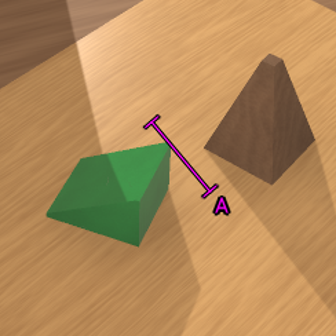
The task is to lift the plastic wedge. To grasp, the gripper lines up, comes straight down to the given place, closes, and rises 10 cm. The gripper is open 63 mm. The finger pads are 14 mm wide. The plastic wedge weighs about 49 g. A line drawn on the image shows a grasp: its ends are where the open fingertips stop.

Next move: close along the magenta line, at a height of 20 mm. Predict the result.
A finger catches its edge, and pushes it aside.
